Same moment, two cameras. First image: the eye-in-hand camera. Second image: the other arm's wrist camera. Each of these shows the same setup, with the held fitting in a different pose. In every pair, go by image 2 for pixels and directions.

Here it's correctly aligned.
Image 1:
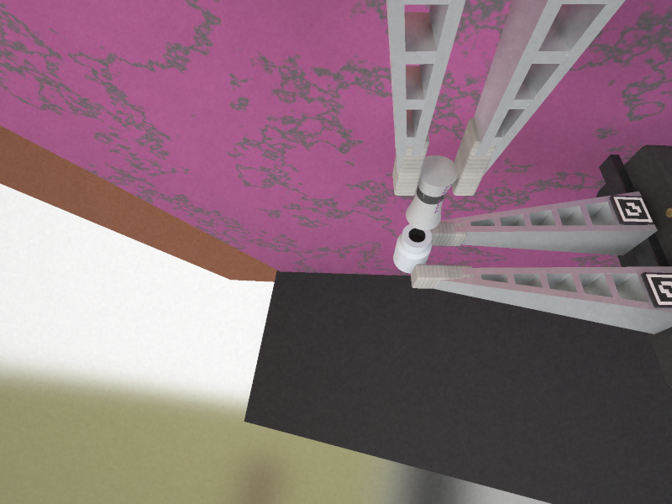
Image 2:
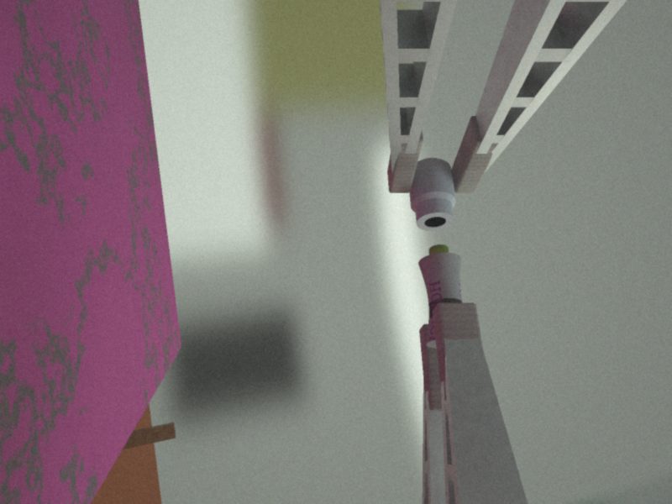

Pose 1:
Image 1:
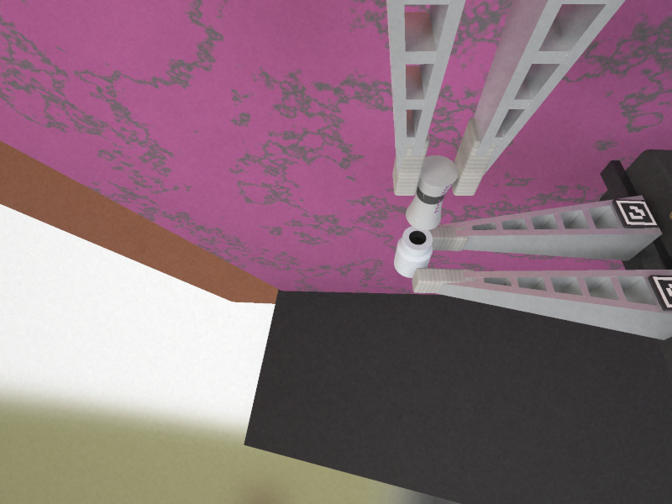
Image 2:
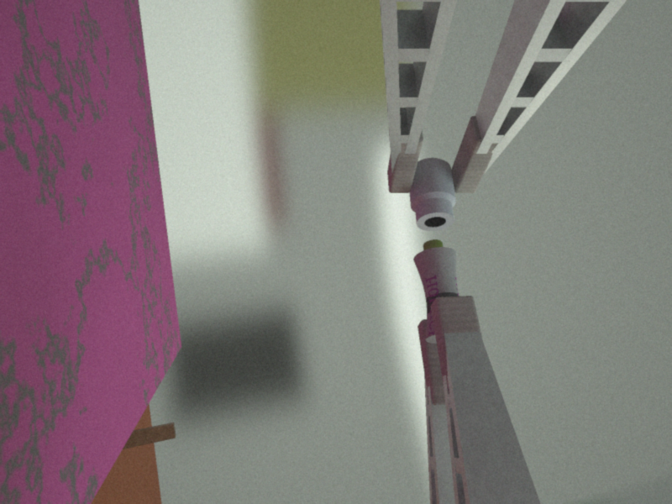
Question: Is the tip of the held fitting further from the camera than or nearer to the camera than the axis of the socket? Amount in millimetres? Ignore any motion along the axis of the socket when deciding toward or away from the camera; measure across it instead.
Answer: nearer, 0.9 mm
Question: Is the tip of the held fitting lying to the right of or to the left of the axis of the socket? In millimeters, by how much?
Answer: left, 1.8 mm
